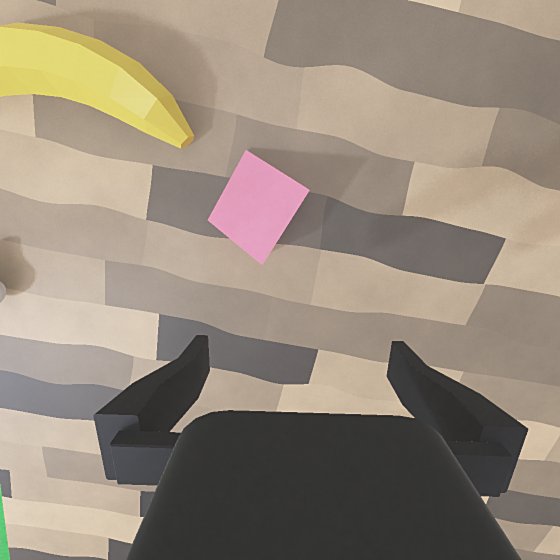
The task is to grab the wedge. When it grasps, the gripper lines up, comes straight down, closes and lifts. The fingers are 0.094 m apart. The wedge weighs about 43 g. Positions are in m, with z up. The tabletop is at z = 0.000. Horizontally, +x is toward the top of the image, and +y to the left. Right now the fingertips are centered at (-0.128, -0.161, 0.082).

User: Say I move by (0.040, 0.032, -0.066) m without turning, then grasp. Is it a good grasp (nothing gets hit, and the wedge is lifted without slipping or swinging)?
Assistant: No
